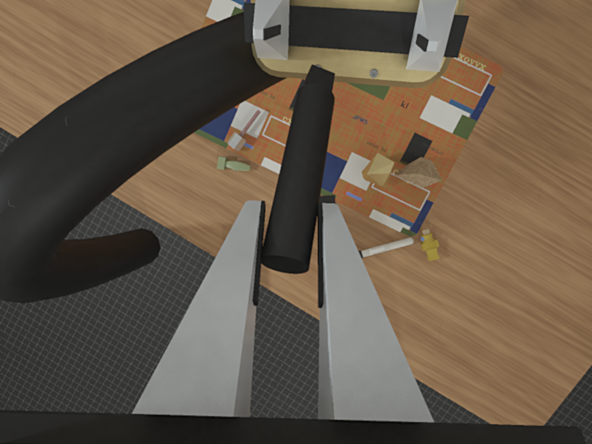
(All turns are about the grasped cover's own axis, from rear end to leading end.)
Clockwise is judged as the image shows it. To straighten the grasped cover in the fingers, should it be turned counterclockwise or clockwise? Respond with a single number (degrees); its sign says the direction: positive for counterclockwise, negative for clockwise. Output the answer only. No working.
16.6
